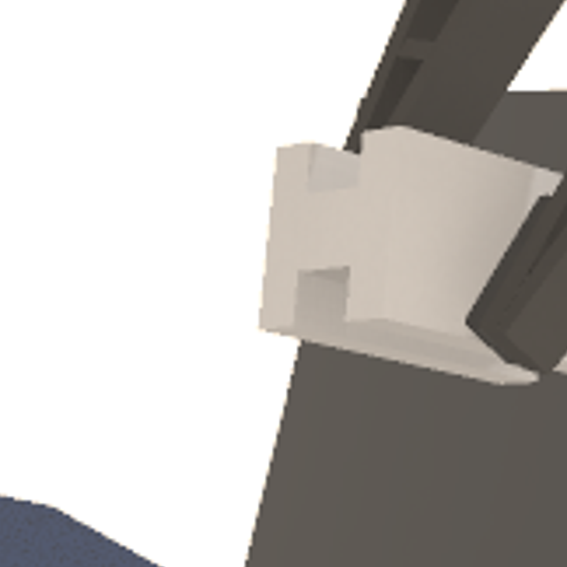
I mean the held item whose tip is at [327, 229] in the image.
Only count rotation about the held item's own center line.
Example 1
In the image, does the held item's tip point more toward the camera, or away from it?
toward
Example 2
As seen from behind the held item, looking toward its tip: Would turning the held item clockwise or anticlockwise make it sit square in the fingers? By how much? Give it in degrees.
anticlockwise, 13°
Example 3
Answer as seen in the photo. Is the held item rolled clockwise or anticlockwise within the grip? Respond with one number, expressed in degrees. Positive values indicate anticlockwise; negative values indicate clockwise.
13
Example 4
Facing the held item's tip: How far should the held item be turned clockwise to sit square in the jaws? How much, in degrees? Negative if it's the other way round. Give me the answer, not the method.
13
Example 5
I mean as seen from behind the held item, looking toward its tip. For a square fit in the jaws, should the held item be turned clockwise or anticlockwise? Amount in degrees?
anticlockwise, 13°
